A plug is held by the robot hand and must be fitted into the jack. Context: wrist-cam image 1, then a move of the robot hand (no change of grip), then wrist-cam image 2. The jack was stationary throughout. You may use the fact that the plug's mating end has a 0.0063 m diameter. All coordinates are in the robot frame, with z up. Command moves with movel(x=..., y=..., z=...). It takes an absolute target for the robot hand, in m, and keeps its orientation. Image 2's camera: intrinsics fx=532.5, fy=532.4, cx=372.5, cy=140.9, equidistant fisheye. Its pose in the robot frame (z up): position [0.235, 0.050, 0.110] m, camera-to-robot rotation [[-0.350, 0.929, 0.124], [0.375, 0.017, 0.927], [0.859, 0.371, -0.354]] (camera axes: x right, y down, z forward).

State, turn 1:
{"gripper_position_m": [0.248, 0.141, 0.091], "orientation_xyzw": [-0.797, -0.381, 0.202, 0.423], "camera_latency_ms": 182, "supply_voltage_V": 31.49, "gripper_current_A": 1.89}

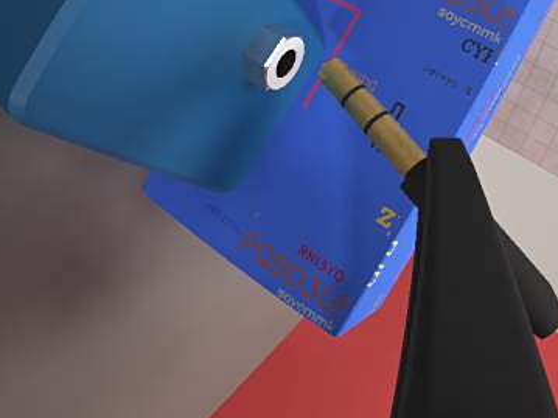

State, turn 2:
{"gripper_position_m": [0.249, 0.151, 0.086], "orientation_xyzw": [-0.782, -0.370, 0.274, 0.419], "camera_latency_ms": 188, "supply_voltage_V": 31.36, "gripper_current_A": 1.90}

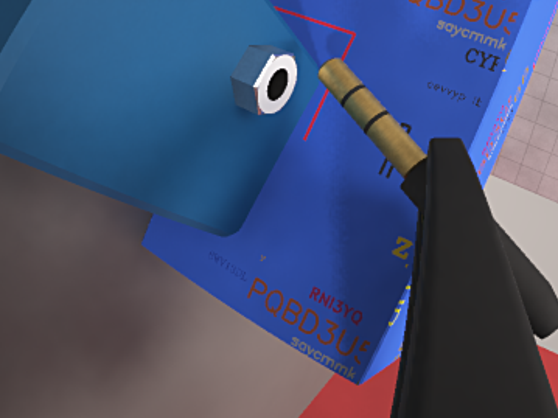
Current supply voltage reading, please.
31.36 V
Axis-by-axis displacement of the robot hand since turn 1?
[0.001, 0.010, -0.005]
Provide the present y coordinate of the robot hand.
0.151
